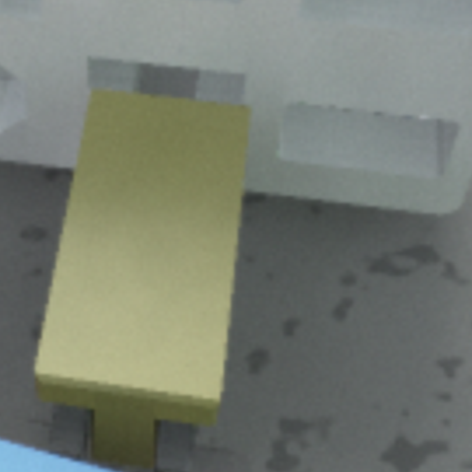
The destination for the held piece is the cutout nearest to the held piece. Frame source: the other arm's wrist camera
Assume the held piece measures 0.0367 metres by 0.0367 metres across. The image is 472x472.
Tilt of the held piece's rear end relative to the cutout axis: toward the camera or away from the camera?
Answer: Away
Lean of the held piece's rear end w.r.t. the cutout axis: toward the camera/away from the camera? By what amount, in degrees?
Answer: Away, 2.7°
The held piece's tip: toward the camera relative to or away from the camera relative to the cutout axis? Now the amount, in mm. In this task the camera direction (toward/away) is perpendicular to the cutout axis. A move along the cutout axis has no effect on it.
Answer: 0 mm
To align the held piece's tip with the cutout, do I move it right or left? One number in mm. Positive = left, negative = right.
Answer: 2
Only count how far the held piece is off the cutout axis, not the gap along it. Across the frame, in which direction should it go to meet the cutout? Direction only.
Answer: left
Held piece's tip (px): [167, 141]
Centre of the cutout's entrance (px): [162, 117]
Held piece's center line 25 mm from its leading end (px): [154, 227]
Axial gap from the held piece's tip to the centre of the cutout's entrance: 7 mm
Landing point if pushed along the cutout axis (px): [171, 118]
